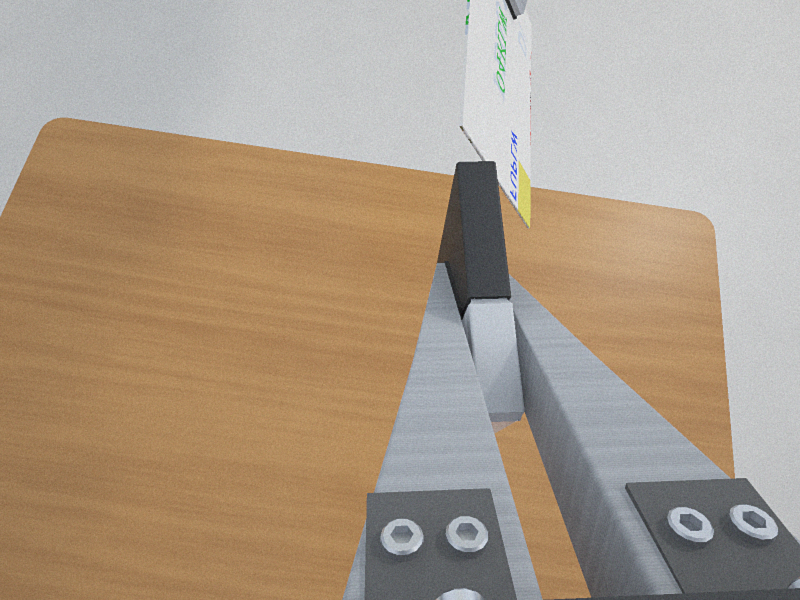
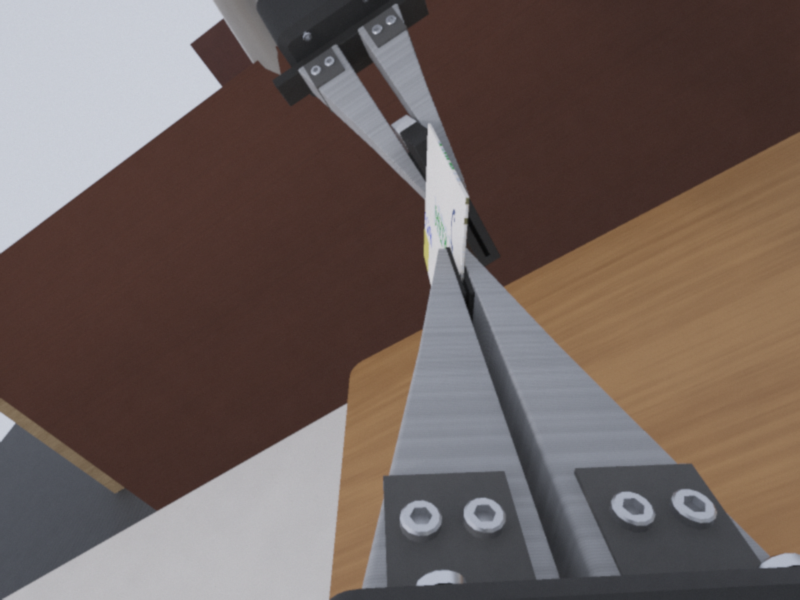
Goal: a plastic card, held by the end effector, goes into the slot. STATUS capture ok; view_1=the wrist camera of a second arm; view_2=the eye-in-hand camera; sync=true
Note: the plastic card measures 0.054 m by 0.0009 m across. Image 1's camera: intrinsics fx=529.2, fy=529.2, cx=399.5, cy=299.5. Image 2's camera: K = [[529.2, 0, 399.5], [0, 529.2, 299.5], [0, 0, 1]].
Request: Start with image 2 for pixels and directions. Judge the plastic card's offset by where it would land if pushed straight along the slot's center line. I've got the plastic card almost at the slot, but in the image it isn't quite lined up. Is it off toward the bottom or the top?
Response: top
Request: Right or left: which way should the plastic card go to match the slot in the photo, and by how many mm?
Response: Right, 15.2 mm
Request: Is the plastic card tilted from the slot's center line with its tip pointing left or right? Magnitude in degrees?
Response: Right, 6°
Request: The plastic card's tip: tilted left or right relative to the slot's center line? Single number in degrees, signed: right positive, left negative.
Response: +6
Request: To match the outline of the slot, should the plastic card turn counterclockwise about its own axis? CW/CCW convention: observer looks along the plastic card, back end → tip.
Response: Yes
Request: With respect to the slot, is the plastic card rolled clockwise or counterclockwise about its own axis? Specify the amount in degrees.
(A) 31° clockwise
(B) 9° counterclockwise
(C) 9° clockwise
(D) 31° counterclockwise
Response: A
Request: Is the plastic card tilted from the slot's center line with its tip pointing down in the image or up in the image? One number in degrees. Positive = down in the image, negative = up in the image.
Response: -4
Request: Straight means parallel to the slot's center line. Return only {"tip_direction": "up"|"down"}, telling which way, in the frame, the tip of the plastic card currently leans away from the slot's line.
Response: {"tip_direction": "up"}
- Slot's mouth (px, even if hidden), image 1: [460, 221]
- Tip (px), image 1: [499, 185]
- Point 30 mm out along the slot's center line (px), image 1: [453, 138]
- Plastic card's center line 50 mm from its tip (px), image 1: [503, 46]
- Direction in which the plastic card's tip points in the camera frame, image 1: [-0.09, 0.93, -0.34]
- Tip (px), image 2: [426, 192]
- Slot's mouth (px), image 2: [460, 205]
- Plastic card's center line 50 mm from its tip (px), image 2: [442, 242]
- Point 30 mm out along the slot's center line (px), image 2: [481, 227]
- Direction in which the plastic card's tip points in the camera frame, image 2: [-0.06, -0.49, 0.87]
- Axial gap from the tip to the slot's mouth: 4.0 mm
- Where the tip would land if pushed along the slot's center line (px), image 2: [424, 190]
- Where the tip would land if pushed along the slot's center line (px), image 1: [501, 197]
